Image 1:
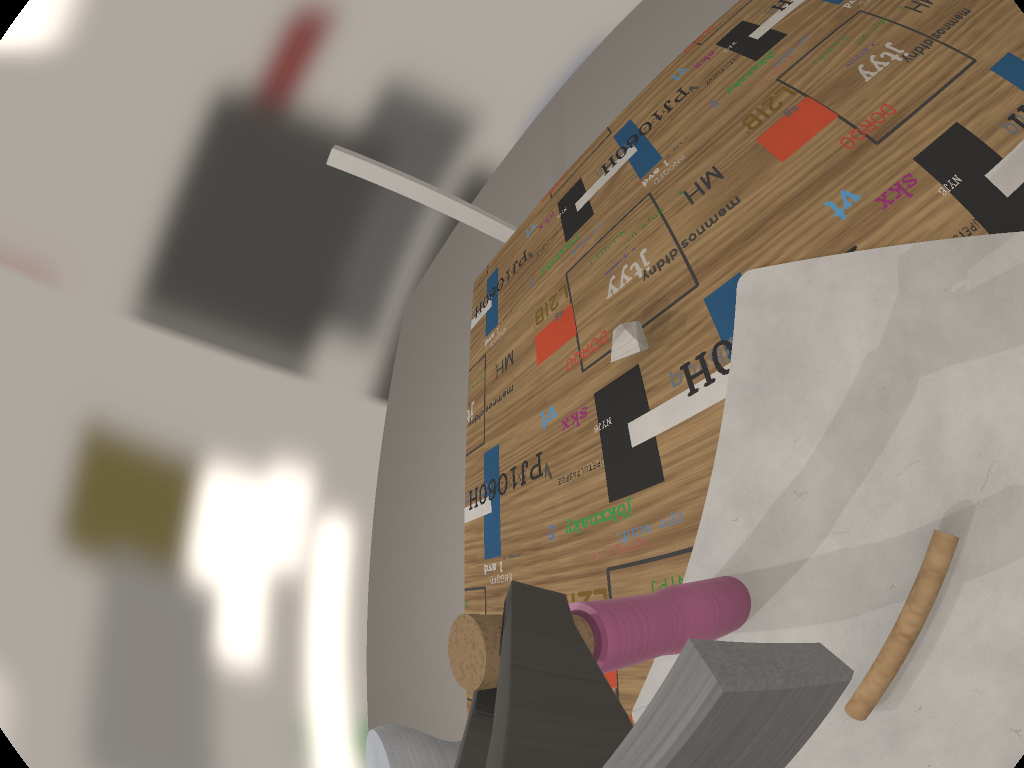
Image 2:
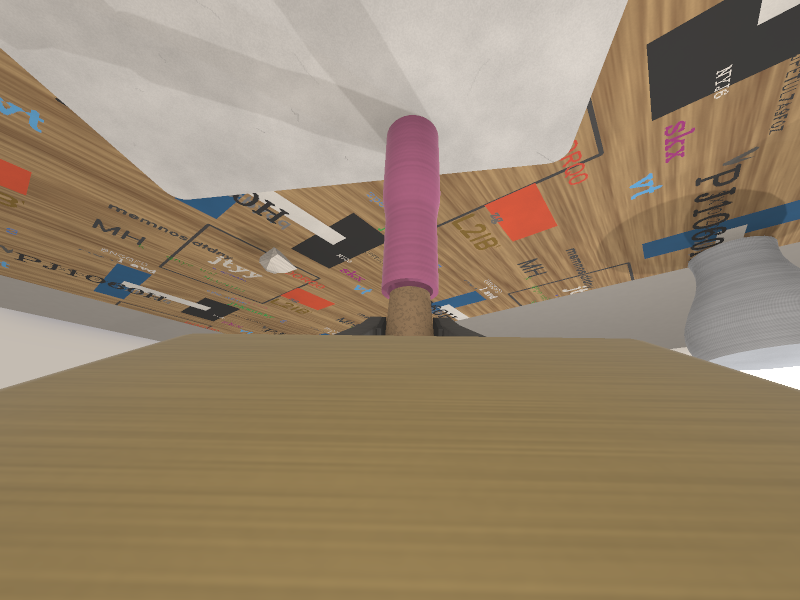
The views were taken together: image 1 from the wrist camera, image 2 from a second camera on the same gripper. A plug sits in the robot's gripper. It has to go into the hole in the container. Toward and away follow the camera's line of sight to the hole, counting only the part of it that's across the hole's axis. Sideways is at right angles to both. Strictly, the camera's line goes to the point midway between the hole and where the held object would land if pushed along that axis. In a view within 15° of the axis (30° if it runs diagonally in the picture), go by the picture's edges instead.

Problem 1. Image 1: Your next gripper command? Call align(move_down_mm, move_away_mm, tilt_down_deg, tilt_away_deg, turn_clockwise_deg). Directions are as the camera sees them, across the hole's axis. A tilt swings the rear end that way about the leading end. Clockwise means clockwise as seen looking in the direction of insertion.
align(0.0, 0.0, 0, 0, 0)
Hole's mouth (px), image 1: (577, 640)
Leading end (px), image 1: (573, 641)
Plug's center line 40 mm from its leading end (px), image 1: (469, 652)
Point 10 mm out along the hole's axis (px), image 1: (555, 644)
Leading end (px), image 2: (409, 295)
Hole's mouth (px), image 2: (409, 291)
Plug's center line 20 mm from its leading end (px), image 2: (409, 333)
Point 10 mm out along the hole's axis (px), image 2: (409, 310)
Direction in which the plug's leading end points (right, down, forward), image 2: [0.02, -0.91, 0.42]
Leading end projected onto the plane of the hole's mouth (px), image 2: (409, 291)
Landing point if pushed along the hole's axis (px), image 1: (577, 640)
